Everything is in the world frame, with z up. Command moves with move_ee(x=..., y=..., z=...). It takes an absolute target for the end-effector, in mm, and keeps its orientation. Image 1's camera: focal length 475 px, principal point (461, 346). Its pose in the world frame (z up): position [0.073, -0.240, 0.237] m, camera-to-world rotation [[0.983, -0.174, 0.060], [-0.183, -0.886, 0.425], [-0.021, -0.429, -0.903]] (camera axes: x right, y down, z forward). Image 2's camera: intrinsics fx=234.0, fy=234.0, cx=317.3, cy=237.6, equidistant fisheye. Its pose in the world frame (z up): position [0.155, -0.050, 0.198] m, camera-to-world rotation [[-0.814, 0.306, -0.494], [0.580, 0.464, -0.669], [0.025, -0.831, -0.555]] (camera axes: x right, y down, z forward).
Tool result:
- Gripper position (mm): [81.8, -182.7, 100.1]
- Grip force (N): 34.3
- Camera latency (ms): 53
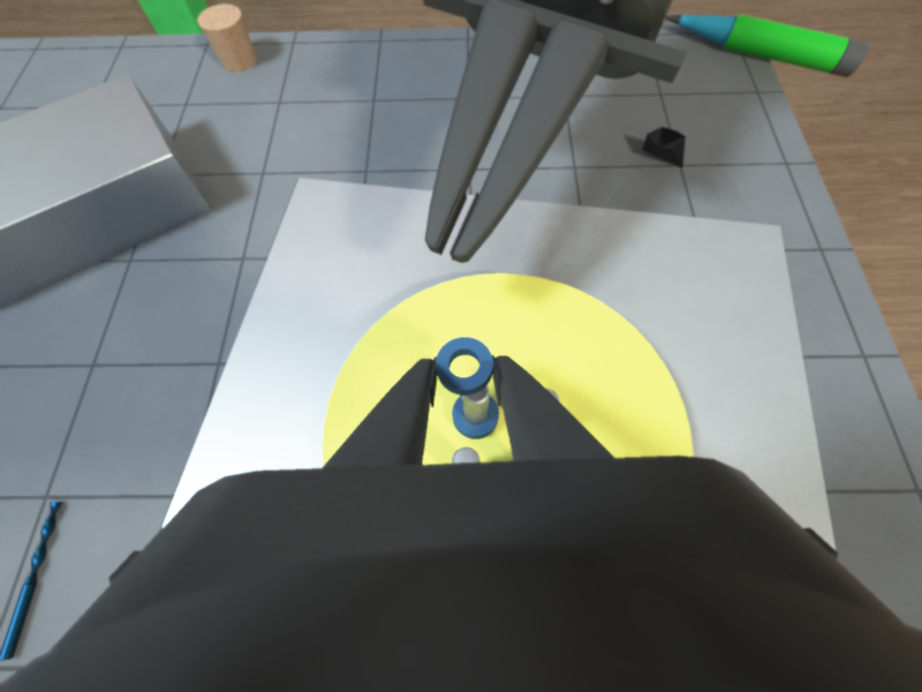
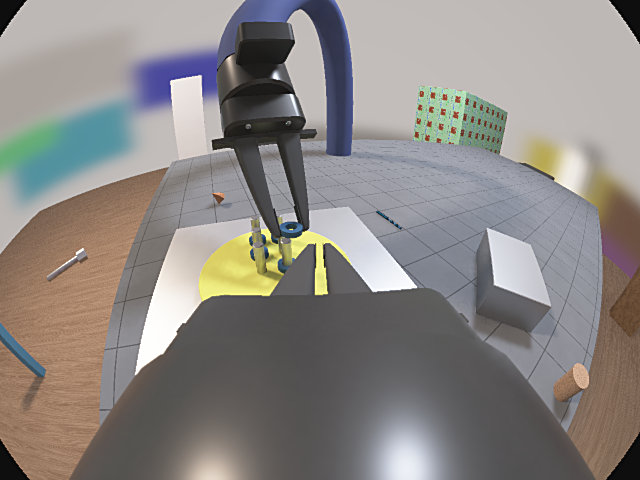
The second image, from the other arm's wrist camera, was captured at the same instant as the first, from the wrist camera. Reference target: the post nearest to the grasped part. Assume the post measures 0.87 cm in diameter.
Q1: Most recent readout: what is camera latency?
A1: 53 ms
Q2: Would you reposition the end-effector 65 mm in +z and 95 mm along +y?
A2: move_ee(x=81.8, y=-87.7, z=165.1)
